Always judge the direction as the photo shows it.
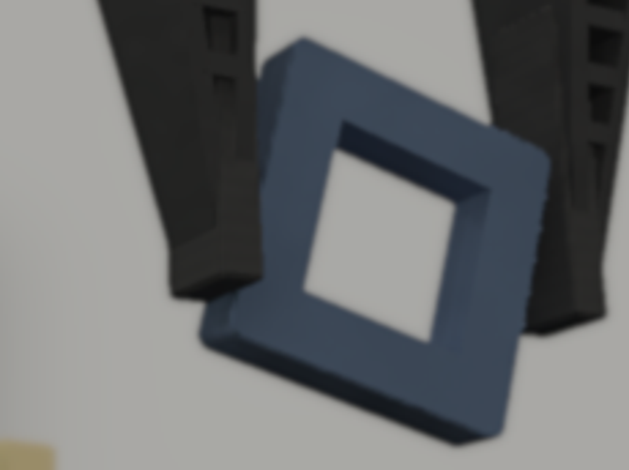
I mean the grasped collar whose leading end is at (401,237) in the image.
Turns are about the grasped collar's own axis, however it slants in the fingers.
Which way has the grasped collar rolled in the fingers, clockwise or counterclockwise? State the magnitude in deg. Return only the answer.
16.3° clockwise
